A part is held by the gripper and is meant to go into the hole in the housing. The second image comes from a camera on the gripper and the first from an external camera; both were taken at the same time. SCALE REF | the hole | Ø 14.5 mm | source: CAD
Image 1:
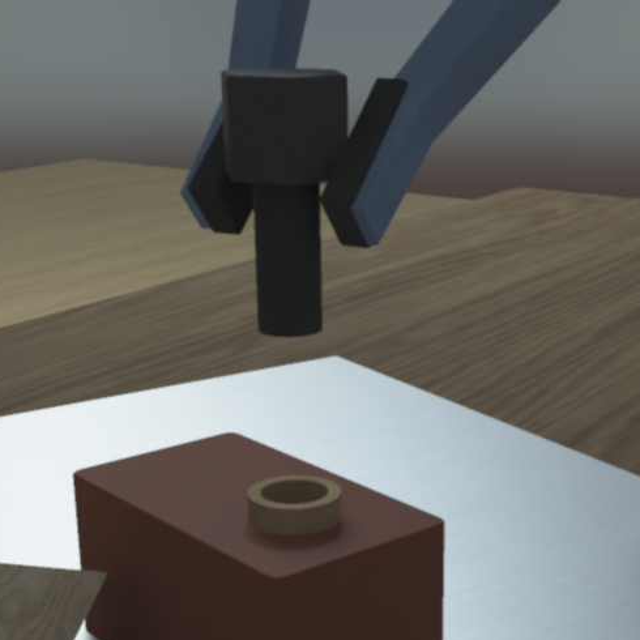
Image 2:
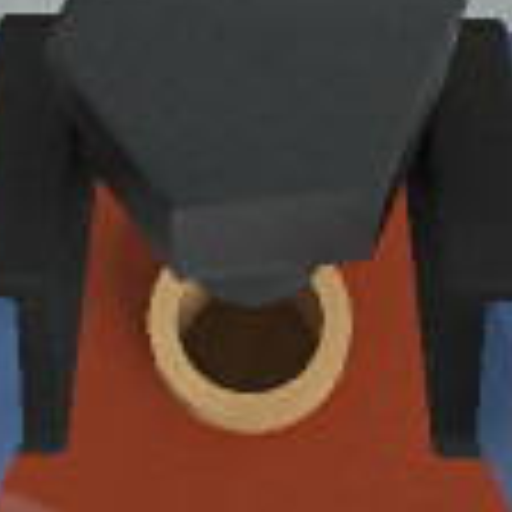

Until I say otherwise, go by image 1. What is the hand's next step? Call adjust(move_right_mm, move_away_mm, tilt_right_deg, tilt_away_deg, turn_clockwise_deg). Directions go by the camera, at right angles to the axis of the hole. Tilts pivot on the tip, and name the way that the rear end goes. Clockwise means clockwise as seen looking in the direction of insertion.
adjust(0.0, 0.1, 0, 0, 0)
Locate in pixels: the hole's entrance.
(294, 491)
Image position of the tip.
(290, 329)
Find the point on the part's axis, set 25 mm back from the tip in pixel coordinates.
(286, 206)
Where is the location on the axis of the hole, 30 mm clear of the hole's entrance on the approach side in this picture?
(290, 355)
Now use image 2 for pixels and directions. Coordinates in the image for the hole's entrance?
(250, 320)
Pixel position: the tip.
(251, 227)
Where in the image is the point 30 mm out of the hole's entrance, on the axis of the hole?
(251, 245)
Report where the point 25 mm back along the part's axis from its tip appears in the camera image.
(253, 139)
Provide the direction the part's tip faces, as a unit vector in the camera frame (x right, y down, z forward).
[-0.01, 0.33, 0.94]
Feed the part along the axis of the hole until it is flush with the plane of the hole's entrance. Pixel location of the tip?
(249, 319)
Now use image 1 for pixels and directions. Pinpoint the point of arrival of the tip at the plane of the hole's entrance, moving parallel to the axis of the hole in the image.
(294, 491)
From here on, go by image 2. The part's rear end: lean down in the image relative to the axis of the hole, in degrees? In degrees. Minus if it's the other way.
0
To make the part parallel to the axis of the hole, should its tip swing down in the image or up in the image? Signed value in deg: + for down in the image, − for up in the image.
0
